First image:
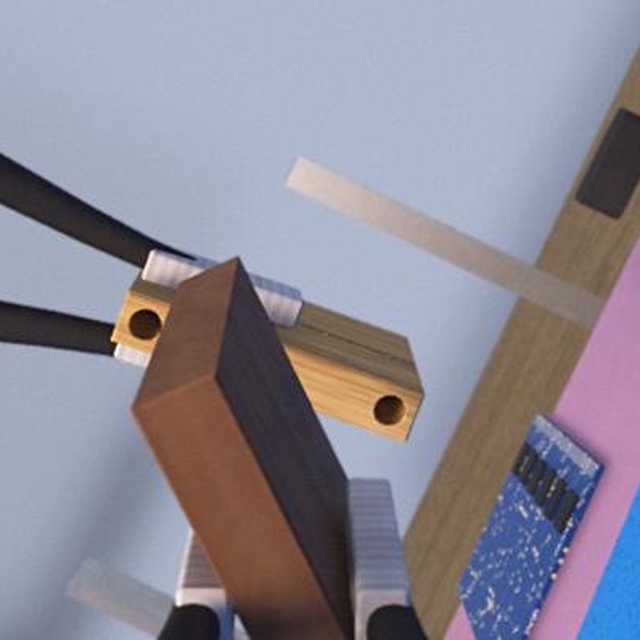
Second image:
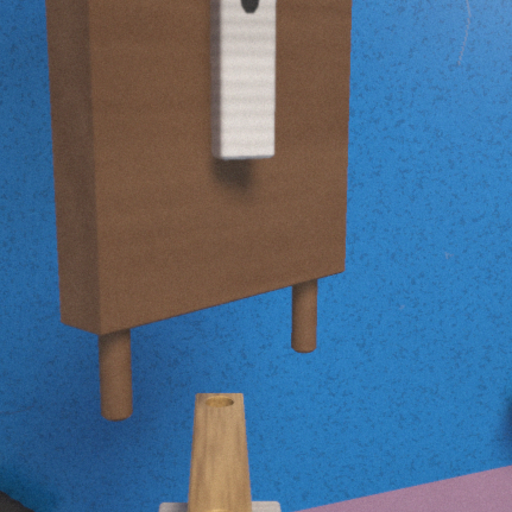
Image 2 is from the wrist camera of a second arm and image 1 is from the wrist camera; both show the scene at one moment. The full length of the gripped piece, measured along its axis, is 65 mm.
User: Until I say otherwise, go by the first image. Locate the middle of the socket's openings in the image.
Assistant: (269, 368)
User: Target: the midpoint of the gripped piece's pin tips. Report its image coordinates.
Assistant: (291, 400)
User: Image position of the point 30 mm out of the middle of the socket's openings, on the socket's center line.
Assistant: (262, 437)
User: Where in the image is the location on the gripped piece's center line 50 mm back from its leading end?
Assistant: (292, 554)
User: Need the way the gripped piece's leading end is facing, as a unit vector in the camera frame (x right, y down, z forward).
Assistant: [-0.03, -0.15, 0.99]
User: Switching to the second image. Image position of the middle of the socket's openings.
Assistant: (219, 451)
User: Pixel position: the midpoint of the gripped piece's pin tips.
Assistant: (220, 379)
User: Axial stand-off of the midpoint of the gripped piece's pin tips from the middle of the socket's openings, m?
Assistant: 0.0106 m
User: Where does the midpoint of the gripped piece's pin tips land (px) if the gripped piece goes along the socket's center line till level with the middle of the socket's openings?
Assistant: (221, 440)
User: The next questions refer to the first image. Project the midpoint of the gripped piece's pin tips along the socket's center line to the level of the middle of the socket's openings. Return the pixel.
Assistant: (292, 378)
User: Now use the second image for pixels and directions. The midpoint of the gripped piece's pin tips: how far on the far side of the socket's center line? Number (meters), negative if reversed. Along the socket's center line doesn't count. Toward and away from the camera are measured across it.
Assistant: 0.0042
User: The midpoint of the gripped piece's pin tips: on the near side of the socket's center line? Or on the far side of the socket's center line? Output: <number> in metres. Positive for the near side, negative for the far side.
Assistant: -0.0042
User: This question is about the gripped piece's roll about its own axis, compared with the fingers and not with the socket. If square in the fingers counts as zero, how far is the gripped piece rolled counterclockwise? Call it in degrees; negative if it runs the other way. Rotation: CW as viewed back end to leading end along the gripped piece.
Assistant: 26
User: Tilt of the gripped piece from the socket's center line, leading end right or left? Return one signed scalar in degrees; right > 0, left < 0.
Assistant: 0
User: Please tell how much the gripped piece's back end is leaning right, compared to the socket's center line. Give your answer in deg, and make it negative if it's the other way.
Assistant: 0
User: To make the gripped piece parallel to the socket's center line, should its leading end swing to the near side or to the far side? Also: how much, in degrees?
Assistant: far side, 1 degree
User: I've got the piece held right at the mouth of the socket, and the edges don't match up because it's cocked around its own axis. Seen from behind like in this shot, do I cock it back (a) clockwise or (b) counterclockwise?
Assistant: b
